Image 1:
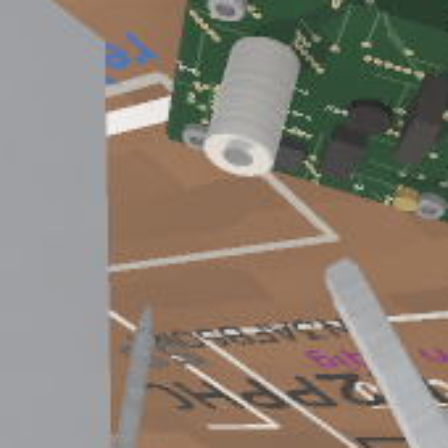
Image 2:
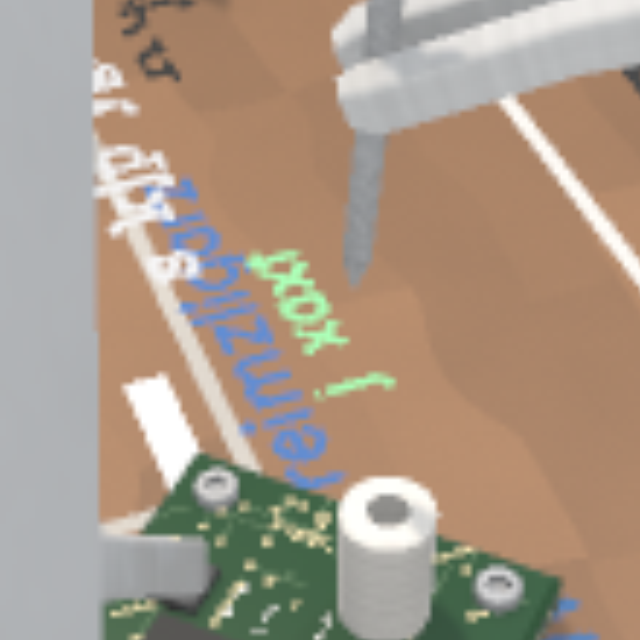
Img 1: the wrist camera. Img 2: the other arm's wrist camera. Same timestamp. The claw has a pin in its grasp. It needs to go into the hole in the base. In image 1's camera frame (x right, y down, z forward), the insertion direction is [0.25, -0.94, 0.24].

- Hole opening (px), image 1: (237, 157)
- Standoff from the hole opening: 22 mm

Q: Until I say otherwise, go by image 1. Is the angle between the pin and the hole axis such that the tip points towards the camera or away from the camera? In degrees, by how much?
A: Away, 7.0°
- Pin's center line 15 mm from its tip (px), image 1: (132, 405)

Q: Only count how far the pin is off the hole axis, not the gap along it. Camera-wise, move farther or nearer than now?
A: Nearer

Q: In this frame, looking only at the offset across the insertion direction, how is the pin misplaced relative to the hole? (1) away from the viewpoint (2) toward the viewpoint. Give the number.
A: 1
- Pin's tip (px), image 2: (353, 287)
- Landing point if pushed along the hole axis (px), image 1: (189, 168)
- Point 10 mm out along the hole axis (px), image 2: (391, 440)
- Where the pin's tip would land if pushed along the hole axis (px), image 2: (351, 447)
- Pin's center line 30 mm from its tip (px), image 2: (382, 32)
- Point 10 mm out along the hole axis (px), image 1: (219, 222)

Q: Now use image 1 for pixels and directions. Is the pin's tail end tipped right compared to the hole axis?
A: Yes

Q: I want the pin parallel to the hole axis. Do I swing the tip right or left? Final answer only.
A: Right
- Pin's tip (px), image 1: (148, 306)
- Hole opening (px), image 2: (388, 510)

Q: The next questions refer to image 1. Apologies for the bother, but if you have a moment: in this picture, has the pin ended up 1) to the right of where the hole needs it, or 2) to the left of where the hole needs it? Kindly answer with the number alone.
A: 2

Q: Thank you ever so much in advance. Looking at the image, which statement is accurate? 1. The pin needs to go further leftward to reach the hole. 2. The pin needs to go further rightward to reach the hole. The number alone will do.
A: 2
